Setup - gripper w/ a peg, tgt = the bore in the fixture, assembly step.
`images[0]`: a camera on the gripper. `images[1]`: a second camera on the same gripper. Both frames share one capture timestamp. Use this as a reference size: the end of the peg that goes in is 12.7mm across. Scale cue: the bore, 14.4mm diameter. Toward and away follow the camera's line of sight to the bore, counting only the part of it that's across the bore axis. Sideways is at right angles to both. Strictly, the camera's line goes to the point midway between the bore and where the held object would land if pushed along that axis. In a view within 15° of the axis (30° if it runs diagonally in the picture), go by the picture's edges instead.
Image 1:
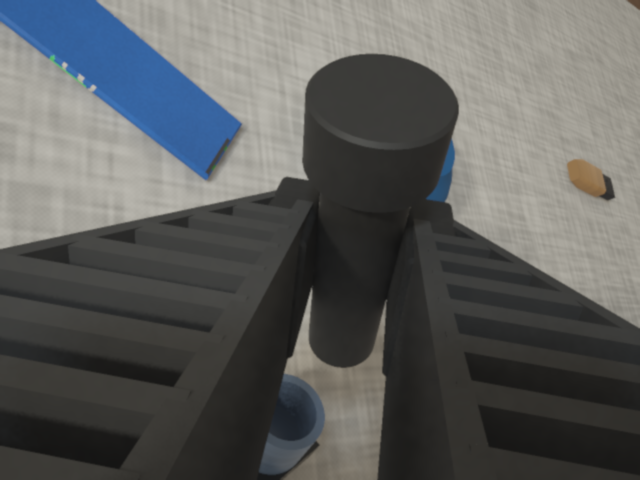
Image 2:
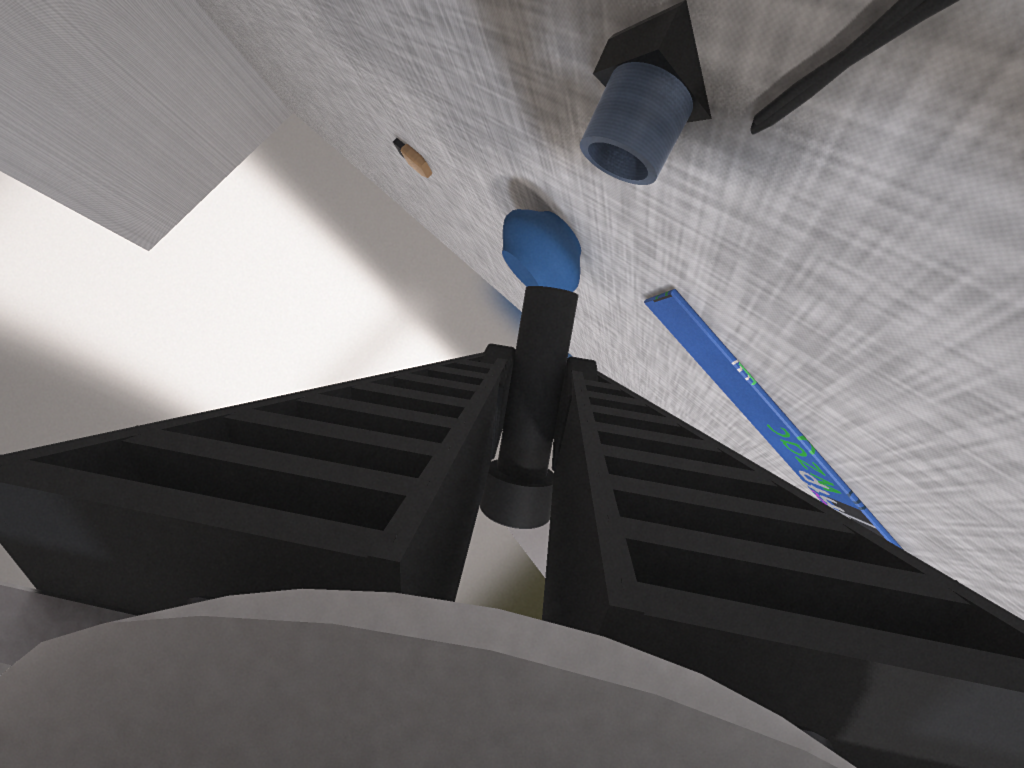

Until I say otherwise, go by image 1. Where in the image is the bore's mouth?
[287, 410]

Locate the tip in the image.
[341, 337]

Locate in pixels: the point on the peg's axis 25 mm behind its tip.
[355, 255]

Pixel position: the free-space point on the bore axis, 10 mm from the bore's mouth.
[302, 388]

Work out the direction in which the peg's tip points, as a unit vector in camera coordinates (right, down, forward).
[-0.06, 0.64, 0.77]

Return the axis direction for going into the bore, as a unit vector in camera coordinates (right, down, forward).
[-0.37, 0.65, 0.66]

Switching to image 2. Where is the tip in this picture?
[551, 291]

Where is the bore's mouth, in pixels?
[617, 162]

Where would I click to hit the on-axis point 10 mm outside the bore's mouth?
[595, 207]

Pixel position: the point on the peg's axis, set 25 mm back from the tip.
[534, 394]

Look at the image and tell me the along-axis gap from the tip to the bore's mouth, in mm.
31

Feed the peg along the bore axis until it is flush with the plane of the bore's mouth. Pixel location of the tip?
[616, 161]

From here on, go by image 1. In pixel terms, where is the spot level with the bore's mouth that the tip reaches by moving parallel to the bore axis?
[288, 410]

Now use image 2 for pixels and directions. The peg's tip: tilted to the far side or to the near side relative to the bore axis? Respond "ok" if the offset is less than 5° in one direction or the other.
Far side

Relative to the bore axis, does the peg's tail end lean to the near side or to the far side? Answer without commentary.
Near side

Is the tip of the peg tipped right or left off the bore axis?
Left

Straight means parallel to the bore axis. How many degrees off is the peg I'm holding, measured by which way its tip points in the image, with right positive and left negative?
-17°
